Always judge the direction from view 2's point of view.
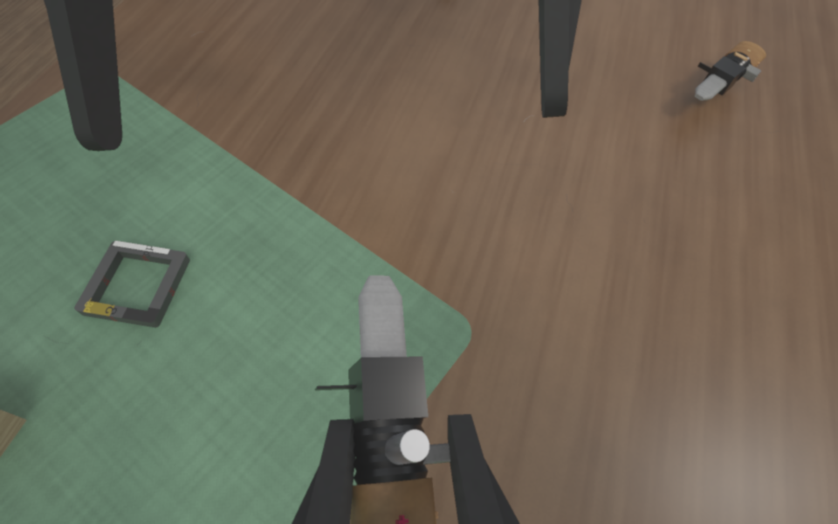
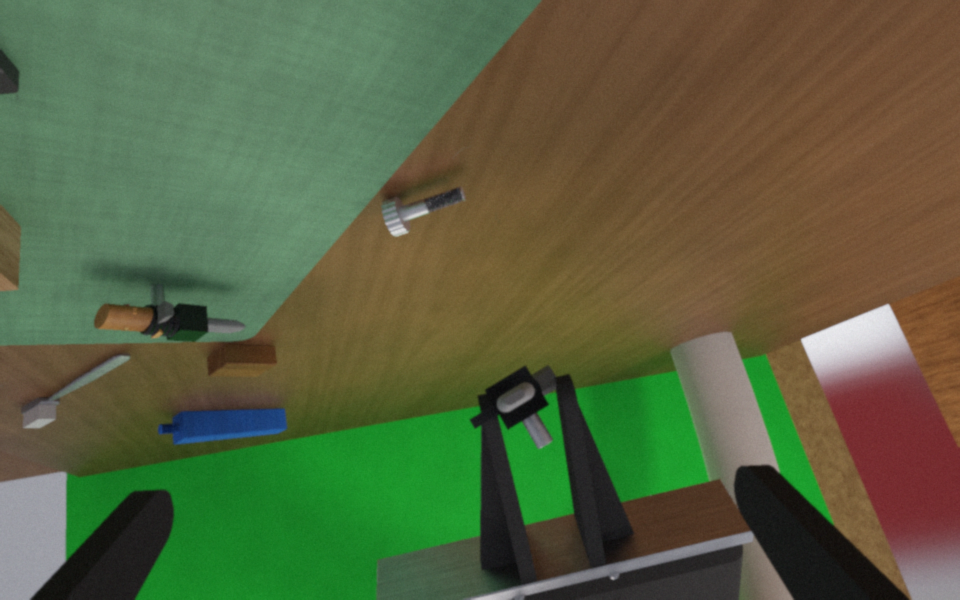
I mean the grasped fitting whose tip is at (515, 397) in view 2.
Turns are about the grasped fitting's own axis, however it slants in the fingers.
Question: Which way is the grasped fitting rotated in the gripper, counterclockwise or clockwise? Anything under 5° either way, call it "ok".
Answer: counterclockwise
